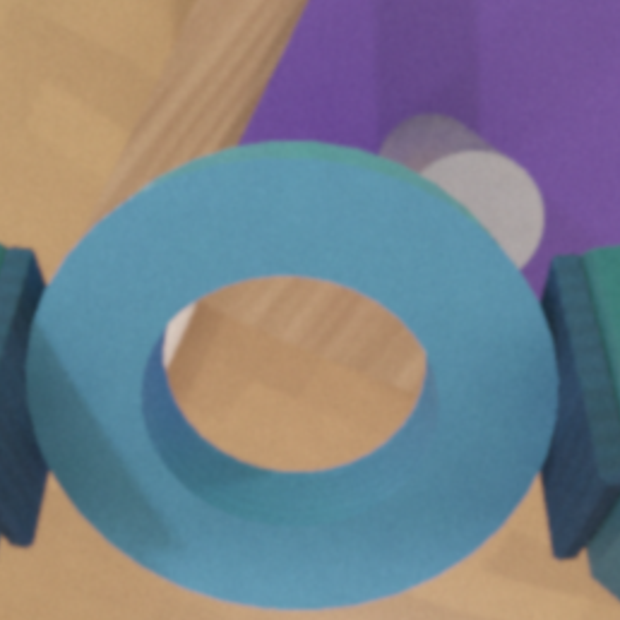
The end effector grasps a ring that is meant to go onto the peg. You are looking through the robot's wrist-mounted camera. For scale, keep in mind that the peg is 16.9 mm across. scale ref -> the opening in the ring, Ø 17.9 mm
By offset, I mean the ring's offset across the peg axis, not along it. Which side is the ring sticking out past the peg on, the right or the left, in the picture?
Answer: left
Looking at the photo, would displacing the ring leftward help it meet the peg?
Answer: No
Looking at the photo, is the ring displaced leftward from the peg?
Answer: Yes
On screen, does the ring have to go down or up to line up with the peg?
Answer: Up
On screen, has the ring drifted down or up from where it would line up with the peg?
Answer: Down
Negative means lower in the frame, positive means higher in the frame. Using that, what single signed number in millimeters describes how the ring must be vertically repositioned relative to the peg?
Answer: +1.0 mm
